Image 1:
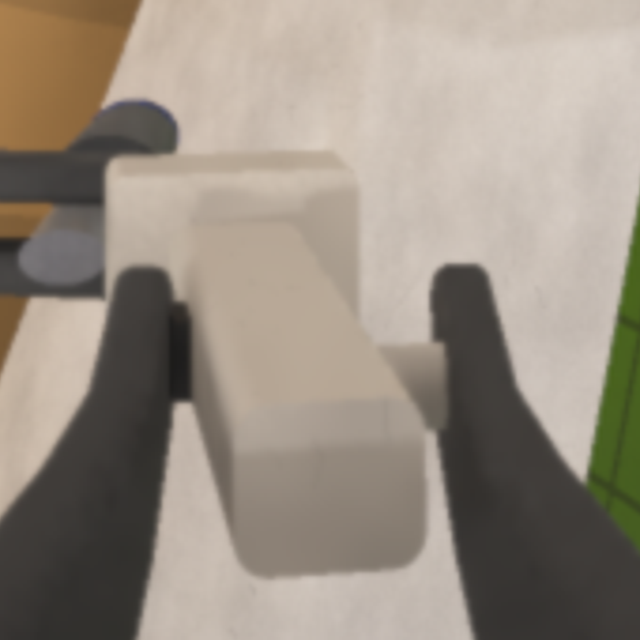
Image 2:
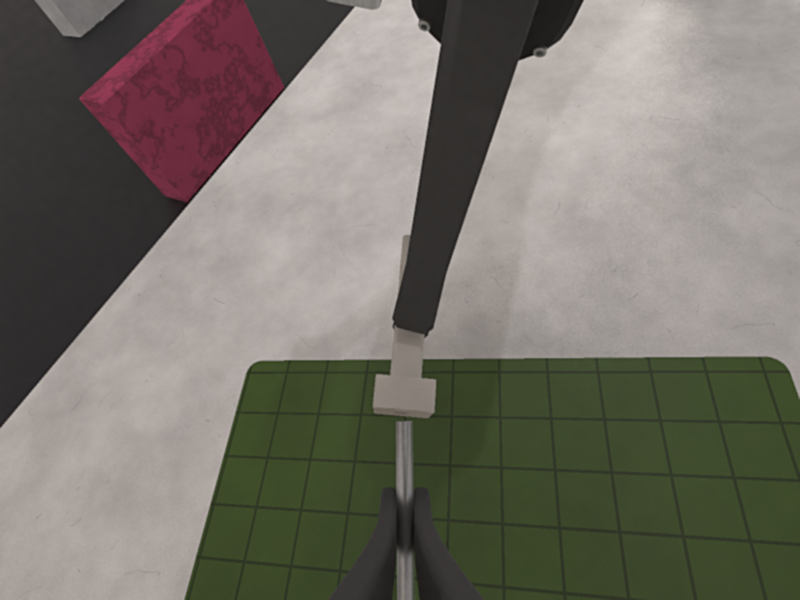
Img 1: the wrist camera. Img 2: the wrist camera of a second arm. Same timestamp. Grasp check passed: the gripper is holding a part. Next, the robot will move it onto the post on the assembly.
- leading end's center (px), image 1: (224, 255)
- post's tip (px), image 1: (62, 257)
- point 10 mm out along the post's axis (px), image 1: (52, 275)
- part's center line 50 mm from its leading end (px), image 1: (325, 475)
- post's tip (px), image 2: (404, 421)
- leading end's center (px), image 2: (402, 413)
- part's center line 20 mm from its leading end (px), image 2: (408, 342)
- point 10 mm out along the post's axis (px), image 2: (403, 380)
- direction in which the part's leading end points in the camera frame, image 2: [-0.08, 0.95, -0.31]
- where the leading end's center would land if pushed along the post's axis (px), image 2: (402, 419)
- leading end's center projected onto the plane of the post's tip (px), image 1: (223, 252)
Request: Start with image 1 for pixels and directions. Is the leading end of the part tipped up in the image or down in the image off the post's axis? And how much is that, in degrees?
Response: up, 5 degrees
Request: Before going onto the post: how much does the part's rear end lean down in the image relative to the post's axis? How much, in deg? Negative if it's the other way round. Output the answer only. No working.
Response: 5
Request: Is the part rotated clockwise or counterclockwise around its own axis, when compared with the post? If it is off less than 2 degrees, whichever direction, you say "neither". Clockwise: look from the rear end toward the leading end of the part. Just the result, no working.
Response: neither
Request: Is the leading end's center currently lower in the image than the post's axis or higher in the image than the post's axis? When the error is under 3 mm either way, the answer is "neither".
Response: neither
